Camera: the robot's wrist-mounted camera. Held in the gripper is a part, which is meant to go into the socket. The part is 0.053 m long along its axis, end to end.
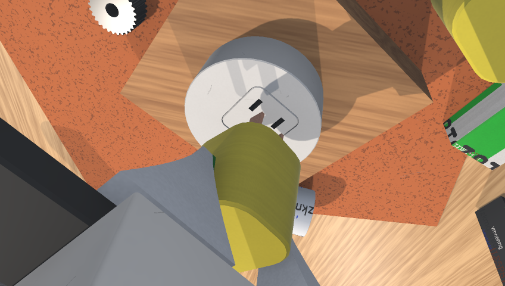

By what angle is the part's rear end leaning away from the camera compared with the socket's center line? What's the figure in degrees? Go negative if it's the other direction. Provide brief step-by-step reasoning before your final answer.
If it were straight, the part would be seen about 40° from end-on
It's seen about 40° from end-on
Its rear end leans 40 - 40 = 0°
Answer: 0

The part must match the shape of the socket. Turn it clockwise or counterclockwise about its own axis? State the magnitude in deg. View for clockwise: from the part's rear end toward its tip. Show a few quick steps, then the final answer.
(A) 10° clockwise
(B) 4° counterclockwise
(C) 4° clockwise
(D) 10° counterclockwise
Across its tip, its midline runs from [246, 119] to [268, 142]
Matched to the socket, that would run from [244, 121] to [270, 141]
So it's rolled about 10° clockwise
Answer: D

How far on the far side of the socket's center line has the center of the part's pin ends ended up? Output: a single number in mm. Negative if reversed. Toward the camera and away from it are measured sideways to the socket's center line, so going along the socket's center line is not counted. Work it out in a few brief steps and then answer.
Tip at [257, 131], socket at [259, 120]
Gap along the axis ≈ 8.3 mm
Pushed straight in, it lands at [261, 119]
Its miss has a component of 1.8 px closer to the camera
Scale that way ≈ 1.82 px/mm
Offset = 1.8 / 1.82 = 1.0 mm
Answer: -1.0

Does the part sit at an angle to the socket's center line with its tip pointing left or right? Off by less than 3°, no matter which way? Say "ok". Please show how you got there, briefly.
Tip at [257, 131]
30 mm back along its center line: [241, 185]
If it were straight, that would be at [241, 184]
The difference has a component of 0.8 px right
At about 2.88 px/mm, that's 0.8 / 2.88 = 0.3 mm
Its rear end leans asin(0.3 / 30) = 1° that way, so its tip points left
Answer: ok

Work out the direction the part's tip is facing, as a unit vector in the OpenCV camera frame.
[0.20, -0.65, 0.74]

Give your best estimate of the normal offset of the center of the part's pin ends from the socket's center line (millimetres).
1.3 mm
